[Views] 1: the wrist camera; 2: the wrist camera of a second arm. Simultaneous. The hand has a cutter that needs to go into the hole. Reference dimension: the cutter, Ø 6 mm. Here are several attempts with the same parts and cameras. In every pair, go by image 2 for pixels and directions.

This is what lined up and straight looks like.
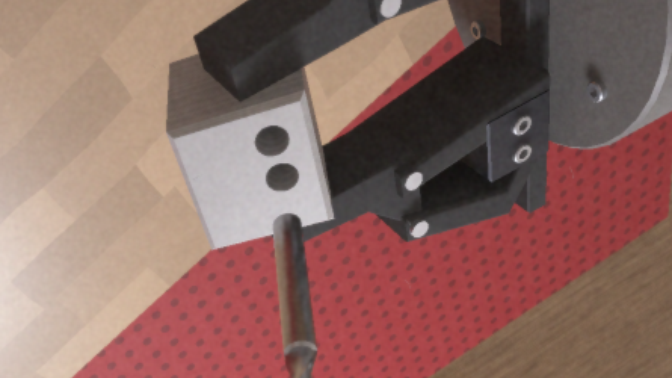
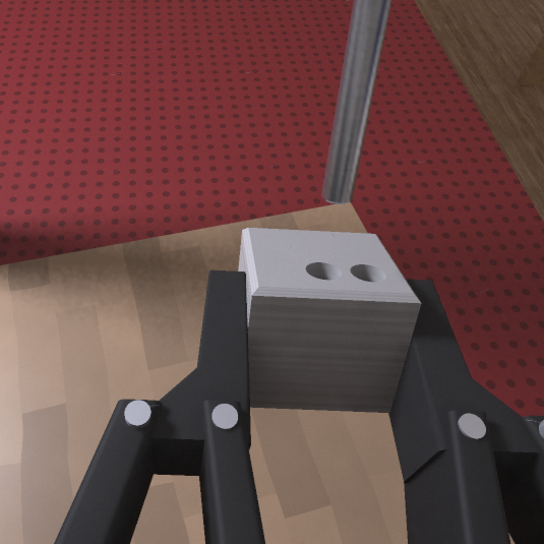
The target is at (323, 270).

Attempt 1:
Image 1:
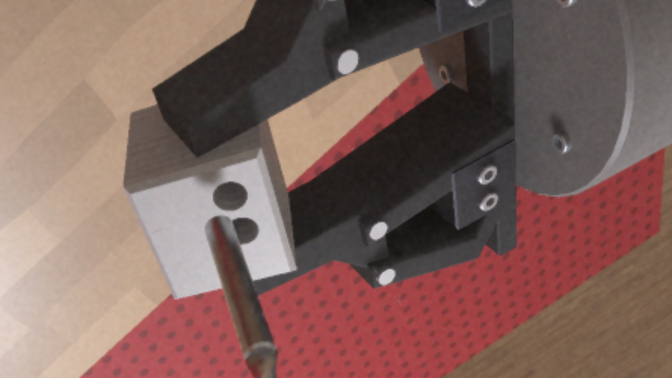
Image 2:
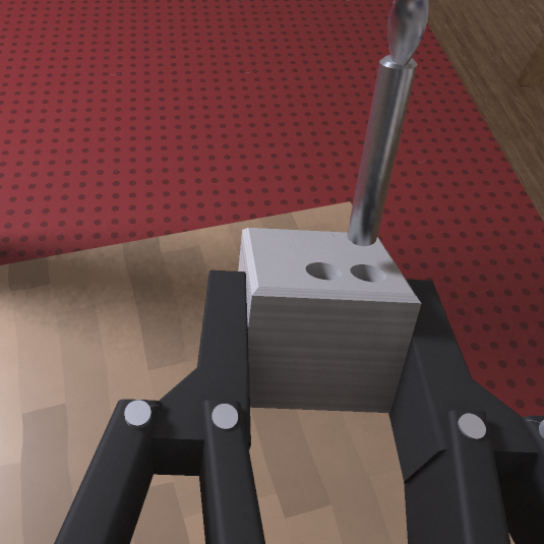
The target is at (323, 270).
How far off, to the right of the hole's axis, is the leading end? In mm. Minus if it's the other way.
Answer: 6.3
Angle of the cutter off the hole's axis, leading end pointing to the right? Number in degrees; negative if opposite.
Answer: 0
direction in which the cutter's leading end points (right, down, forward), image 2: [0.01, 0.79, 0.62]

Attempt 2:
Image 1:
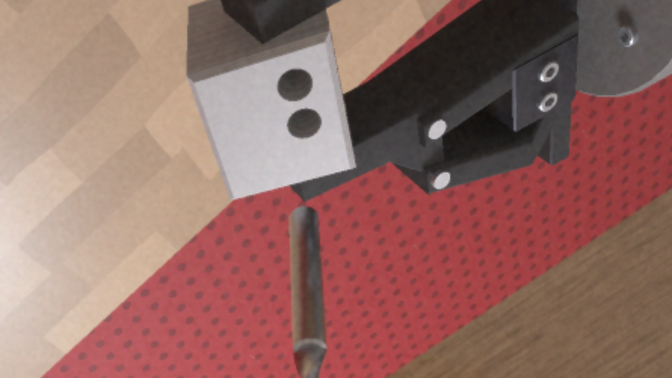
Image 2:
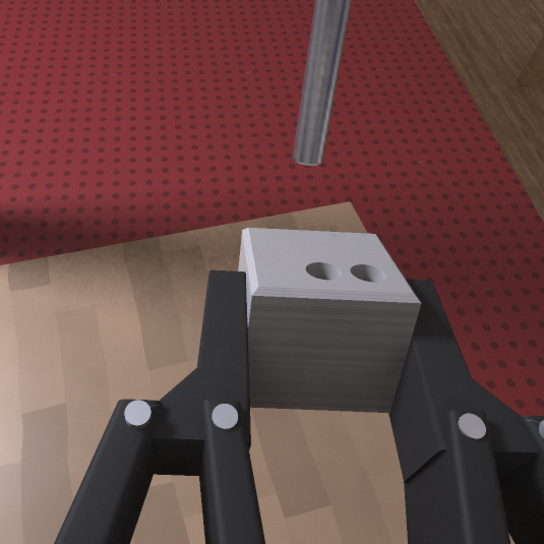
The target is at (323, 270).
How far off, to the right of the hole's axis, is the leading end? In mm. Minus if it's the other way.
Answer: -6.6
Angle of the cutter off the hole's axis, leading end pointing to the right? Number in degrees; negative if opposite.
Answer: -1
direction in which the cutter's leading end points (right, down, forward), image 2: [-0.07, 0.90, 0.43]
